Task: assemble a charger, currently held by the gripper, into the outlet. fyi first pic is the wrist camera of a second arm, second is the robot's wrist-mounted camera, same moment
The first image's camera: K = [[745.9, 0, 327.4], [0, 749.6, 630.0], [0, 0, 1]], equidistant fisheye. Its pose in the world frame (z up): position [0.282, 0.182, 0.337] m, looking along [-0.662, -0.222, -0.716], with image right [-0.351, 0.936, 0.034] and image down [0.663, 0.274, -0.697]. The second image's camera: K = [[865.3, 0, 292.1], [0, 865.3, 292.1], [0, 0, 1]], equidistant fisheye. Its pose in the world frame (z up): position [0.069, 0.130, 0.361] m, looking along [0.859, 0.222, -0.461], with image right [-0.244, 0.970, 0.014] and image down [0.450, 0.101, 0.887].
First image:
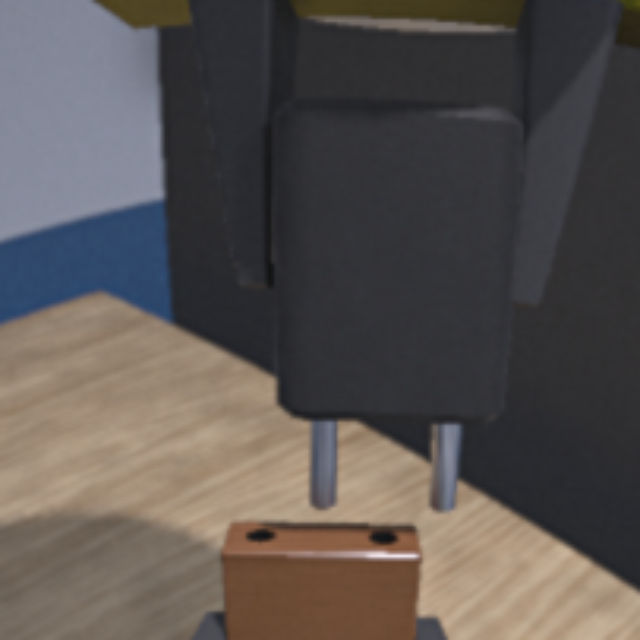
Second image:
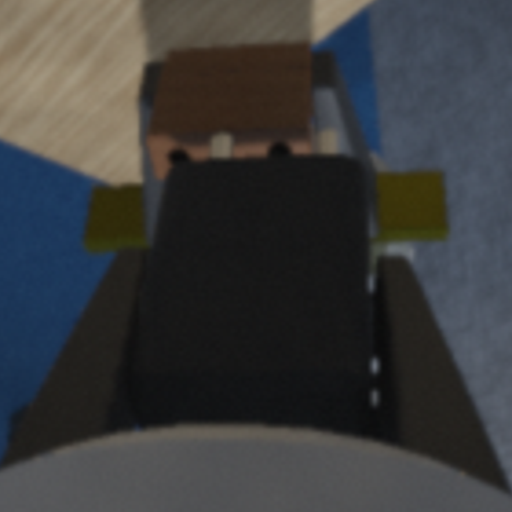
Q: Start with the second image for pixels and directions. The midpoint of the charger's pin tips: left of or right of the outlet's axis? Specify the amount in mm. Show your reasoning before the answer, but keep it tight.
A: Tip at [276, 139], outlet at [229, 154]
Gap along the axis ≈ 2.8 mm
Pushed straight in, it lands at [276, 129]
Its miss has a component of 44.9 px right
Scale that way ≈ 5.46 px/mm
Offset = 44.9 / 5.46 = 8.2 mm
Answer: 8.2 mm right

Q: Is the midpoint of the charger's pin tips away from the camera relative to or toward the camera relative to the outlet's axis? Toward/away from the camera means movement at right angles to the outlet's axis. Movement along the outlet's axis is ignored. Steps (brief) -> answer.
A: The second image: tip at [276, 139], outlet at [229, 154]
The first image: tip at [382, 507], outlet at [322, 536]
Let g be the gap along the axis, d the offset away from the second image's camera, and s the offset to the right in the second image
s ≈ 8.2 mm
In the second image it looks -3.9 mm out along the axis: 0.66 g + 0.75 d - 0.03 s = -3.9
In the first image it looks 4.8 mm out along the axis: 0.9 g - 0.43 d - 0.09 s = 4.8
Solving: g = 2.7 mm, d = -7.2 mm
Answer: toward

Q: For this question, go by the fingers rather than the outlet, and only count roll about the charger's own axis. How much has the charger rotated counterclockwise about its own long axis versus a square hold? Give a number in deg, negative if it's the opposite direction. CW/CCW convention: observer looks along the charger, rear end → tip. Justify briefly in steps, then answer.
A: Across its tip, its midline runs from [212, 142] to [341, 136]
Square in the fingers, that would run from [211, 136] to [341, 142]
So it's rolled about 7° counterclockwise
Answer: 7
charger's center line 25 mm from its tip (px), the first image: [388, 352]
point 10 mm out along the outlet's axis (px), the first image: [322, 476]
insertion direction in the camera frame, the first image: [-0.01, 0.84, 0.55]
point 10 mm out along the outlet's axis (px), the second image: [224, 191]
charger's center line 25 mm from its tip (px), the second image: [268, 240]
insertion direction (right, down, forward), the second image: [0.03, -0.77, 0.64]
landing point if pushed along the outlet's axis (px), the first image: [381, 523]

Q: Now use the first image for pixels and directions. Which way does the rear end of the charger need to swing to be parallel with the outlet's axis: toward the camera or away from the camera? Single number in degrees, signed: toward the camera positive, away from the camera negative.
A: 0

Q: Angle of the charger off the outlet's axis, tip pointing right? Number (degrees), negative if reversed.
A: 0
